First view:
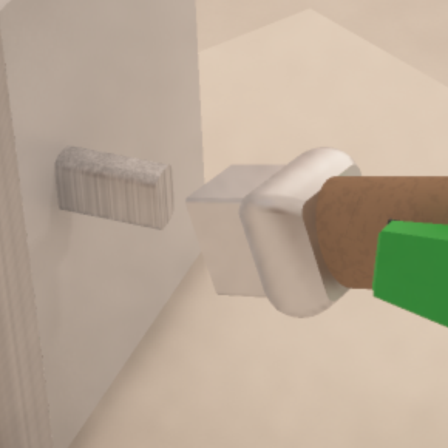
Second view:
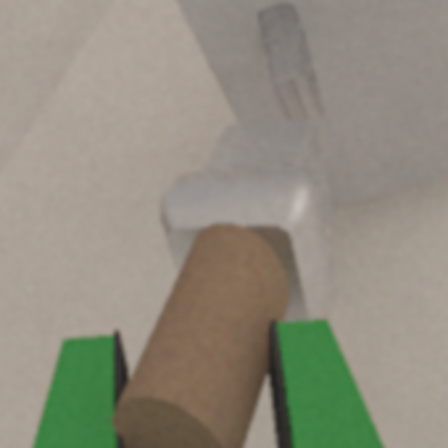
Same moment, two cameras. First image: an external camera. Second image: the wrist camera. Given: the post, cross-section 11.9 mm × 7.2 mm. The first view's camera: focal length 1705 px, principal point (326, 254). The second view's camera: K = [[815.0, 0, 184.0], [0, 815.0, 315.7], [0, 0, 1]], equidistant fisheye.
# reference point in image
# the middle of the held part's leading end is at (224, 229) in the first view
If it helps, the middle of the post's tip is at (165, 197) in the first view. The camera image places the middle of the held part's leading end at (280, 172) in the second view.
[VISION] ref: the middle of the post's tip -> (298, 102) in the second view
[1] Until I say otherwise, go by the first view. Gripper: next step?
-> Tilt the held part's tail end 7° down in the image and 24° away from the camera, pivoting on its leading end. Roll it 4° counterclockwise, as seen from its tail end. Shift the held part 3.5 mm up in the image and 4.0 mm away from the camera. Then guide it straight on.
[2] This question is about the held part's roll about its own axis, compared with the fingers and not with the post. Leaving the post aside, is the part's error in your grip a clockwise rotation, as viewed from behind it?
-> No
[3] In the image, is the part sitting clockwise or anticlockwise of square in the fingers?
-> anticlockwise
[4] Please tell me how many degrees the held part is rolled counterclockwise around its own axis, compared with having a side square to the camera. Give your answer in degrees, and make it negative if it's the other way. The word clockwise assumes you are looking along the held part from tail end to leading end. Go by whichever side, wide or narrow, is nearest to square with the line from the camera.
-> 29
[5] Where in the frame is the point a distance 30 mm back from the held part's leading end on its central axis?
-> (357, 233)
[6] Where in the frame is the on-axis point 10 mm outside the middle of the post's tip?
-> (215, 207)
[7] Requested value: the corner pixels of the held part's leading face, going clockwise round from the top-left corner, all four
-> (182, 199), (233, 162), (264, 257), (216, 297)
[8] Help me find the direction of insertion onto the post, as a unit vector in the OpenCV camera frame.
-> [-0.95, -0.19, 0.26]
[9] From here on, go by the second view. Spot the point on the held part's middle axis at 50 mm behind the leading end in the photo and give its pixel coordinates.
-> (191, 406)
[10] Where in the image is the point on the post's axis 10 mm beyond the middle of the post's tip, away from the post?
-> (307, 145)
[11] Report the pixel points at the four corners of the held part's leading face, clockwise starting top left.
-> (223, 124), (314, 118), (334, 220), (250, 222)
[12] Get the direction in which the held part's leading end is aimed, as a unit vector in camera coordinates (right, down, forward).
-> [0.30, -0.68, 0.67]
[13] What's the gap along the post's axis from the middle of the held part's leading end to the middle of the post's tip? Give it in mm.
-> 13.8 mm
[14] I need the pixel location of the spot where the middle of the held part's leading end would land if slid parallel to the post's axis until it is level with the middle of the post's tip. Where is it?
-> (270, 112)
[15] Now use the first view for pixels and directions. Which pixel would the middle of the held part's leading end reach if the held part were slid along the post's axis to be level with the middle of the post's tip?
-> (154, 215)
